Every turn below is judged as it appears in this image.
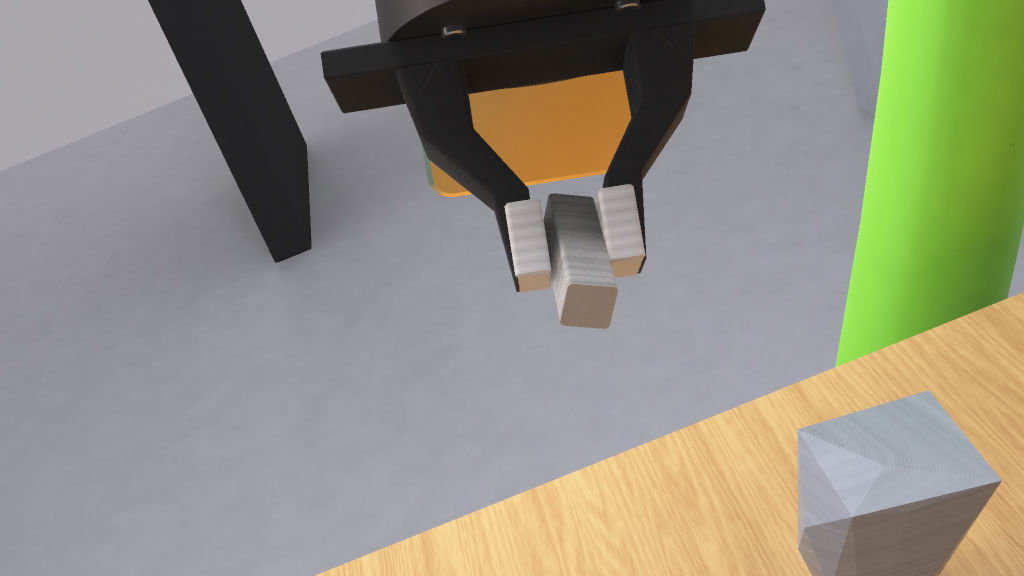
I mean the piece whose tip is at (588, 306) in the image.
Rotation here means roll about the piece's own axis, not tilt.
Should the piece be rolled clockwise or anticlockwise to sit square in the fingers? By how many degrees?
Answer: Anticlockwise, 16°
